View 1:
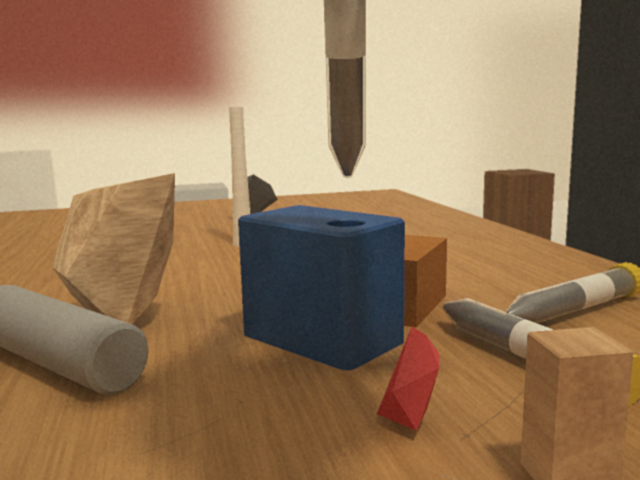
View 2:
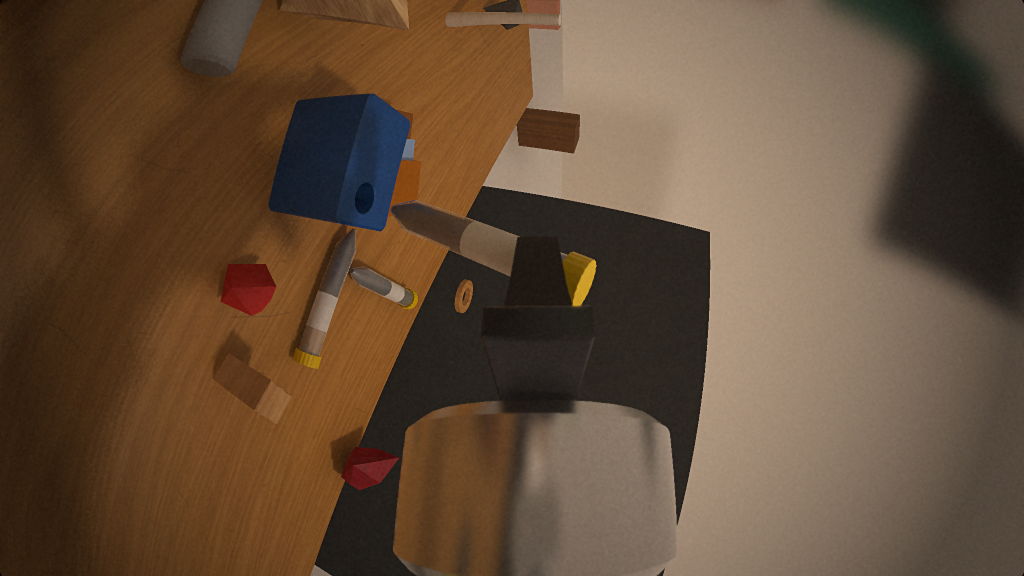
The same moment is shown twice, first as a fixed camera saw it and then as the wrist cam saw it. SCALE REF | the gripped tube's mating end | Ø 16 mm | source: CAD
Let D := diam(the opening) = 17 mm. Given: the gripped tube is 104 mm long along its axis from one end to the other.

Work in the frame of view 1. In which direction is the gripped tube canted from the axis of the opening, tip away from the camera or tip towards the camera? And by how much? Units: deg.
away, 15°

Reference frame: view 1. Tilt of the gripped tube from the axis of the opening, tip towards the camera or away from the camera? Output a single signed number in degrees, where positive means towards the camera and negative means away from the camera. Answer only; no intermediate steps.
-15

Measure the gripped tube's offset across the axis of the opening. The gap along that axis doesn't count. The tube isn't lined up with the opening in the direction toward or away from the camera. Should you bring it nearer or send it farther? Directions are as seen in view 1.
Farther

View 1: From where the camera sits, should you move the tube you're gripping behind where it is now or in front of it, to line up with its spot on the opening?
Behind

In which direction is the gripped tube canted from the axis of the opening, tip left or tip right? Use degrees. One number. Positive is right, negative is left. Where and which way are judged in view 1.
0

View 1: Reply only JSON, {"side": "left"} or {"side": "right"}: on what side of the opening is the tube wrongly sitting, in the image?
{"side": "right"}

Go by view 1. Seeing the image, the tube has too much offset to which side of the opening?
The right
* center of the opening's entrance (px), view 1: (346, 222)
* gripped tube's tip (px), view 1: (347, 176)
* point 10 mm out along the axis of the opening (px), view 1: (345, 200)
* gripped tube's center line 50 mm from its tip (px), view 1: (345, 59)
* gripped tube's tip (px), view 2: (392, 208)
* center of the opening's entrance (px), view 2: (365, 198)
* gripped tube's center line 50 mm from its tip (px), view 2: (469, 238)
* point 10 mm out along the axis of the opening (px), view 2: (379, 200)
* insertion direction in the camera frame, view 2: [-0.95, -0.22, 0.23]
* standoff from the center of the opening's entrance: 21 mm
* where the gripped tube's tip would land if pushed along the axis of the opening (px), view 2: (361, 203)
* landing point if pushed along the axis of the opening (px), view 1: (348, 224)
